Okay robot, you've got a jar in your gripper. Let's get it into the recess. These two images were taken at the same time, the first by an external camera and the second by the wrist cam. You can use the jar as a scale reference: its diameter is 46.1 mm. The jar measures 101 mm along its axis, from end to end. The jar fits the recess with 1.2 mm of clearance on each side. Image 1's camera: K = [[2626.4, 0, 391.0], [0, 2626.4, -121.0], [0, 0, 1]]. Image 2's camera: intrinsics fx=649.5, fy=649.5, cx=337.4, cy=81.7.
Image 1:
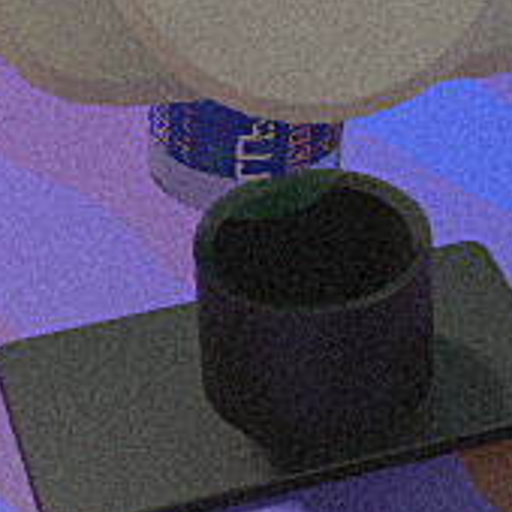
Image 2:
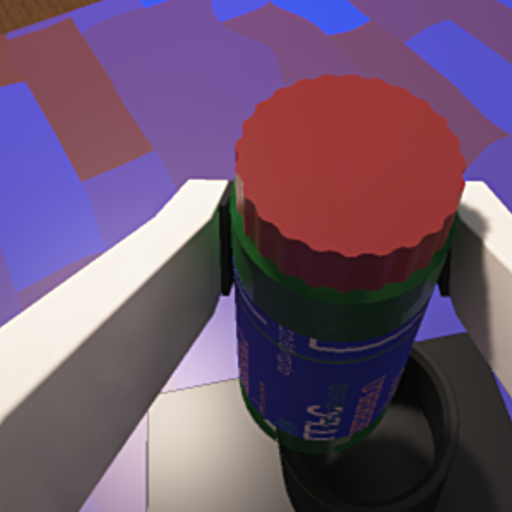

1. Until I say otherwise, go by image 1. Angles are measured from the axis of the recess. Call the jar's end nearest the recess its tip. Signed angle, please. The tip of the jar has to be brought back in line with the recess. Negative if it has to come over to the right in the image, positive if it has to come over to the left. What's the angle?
-4.7°

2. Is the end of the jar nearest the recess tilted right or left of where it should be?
left

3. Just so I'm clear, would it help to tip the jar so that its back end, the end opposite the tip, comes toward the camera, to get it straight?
No

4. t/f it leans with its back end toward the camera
true

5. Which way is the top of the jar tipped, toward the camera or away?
toward

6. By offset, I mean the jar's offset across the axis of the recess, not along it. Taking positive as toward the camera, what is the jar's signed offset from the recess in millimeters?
-2.7 mm

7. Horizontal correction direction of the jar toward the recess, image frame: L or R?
R

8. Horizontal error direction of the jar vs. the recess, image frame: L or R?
L
